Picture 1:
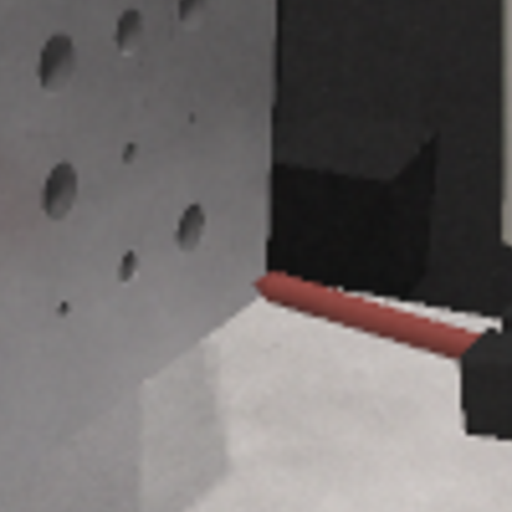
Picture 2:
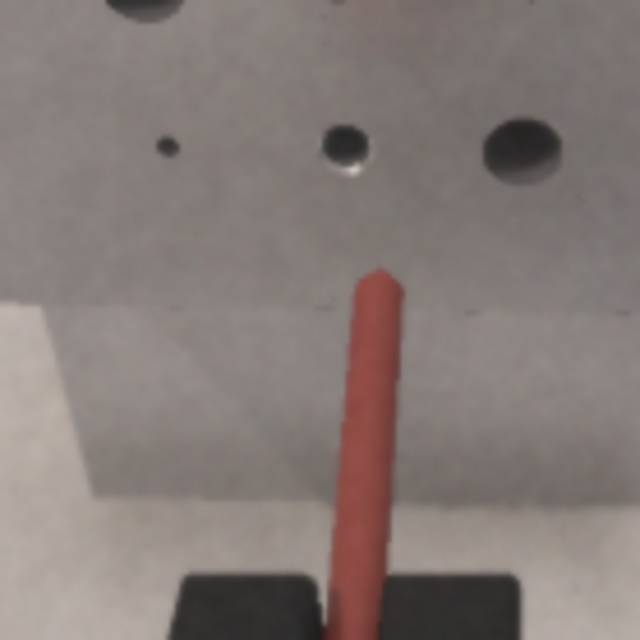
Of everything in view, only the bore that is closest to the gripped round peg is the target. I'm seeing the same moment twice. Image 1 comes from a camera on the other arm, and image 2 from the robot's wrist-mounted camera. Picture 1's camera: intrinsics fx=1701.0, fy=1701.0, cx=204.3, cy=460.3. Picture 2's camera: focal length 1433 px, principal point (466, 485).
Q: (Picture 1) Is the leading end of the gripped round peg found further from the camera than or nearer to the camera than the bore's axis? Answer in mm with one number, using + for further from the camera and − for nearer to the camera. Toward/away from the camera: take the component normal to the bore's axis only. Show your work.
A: Picture 1: tip at (255, 282), bore at (130, 267)
Picture 2: tip at (380, 271), bore at (345, 149)
Let g be the gap along the axis, d the offset away from picture 1's camera, and s the offset downward in picture 1
s ≈ -2.3 mm
In picture 1 it looks 18.1 mm out along the axis: 0.87 g + 0.49 d = 18.1
In picture 2 it looks 4.2 mm across the axis (right is positive): 0.94 d - 0.34 s = 4.2
Solving: g = 18.8 mm, d = 3.6 mm
Final answer: 3.6
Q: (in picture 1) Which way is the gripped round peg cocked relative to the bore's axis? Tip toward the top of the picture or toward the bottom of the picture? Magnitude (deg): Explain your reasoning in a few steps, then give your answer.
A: Tip at (255, 282)
30 mm back along its center line: (445, 340)
If it were straight, that would be at (447, 330)
The difference has a component of 10.1 px toward the bottom of the picture
At about 7.31 px/mm, that's 10.1 / 7.31 = 1.4 mm
Its tail end leans asin(1.4 / 30) = 3° that way, so its tip points toward the top of the picture
Final answer: up, 3°
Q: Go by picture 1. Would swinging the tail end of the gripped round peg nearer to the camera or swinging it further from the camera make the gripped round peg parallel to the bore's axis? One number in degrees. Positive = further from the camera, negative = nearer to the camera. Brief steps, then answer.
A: If it were straight, the gripped round peg would be seen about 65° from end-on
It's seen about 66° from end-on
Its tail end leans 66 - 65 = 1° further from the camera, so its tip points nearer to the camera
Final answer: -1
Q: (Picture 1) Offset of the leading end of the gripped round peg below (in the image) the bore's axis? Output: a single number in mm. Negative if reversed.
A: -2.3
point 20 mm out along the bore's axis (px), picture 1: (249, 297)
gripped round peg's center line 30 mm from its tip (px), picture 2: (360, 541)
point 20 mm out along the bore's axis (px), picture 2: (332, 284)
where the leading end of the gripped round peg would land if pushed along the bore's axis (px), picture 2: (388, 146)
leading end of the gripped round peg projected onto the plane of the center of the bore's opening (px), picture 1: (145, 255)
